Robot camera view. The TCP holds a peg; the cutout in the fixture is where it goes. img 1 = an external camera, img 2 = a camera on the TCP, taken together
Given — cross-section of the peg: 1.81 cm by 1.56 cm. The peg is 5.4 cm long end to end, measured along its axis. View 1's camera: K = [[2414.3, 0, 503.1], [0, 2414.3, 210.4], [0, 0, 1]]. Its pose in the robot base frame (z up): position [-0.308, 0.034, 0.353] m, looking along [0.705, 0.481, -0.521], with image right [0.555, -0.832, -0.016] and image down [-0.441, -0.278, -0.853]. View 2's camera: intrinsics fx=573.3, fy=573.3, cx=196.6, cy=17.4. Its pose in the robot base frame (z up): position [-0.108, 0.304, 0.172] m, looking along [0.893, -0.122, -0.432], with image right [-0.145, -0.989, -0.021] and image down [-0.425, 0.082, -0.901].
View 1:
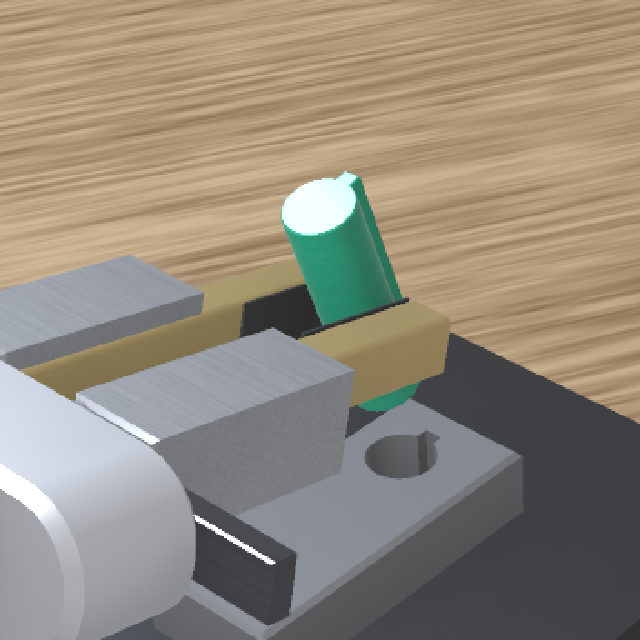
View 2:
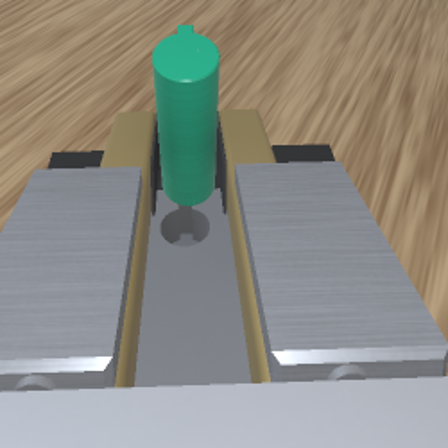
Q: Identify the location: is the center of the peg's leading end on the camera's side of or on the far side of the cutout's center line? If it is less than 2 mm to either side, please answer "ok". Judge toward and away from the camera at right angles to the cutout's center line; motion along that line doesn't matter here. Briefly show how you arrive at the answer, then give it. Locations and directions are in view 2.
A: View 2: leading end at (188, 182), cutout at (185, 226)
View 1: leading end at (384, 383), cutout at (401, 456)
Let g be the gap along the axis, d the offset away from view 2's camera, and s the offset to the right in view 2
s ≈ 1.6 mm
In view 2 it looks 12.2 mm out along the axis: 0.7 g + 0.71 d = 12.2
In view 1 it looks -2.8 mm across the axis (right is positive): 0.69 d + 0.73 s = -2.8
Solving: g = 23.3 mm, d = -5.8 mm
Answer: camera's side
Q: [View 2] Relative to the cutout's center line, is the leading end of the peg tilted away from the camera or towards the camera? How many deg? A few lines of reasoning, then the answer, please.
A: If it were straight, the peg would be seen about 48° from end-on
It's seen about 31° from end-on
Its rear end leans 48 - 31 = 17° towards the camera, so its leading end points away from the camera
Answer: away, 17 degrees
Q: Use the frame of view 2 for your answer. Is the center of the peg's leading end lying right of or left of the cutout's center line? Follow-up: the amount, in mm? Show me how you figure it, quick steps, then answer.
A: Leading end at (188, 182), cutout at (185, 226)
Gap along the axis ≈ 23.4 mm
Pushed straight in, it lands at (190, 240)
Its miss has a component of 5.2 px right
Scale that way ≈ 3.17 px/mm
Offset = 5.2 / 3.17 = 1.6 mm
Answer: right, 1.6 mm
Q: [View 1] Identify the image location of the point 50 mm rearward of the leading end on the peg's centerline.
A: (324, 221)
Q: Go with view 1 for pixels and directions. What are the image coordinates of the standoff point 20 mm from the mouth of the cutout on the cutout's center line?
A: (397, 381)
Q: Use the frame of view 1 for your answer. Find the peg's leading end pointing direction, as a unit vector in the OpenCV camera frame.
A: [0.20, 0.69, 0.70]
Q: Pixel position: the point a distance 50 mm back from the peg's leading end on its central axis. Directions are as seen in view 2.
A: (186, 68)
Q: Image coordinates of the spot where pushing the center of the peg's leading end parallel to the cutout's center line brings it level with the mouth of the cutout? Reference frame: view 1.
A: (389, 471)
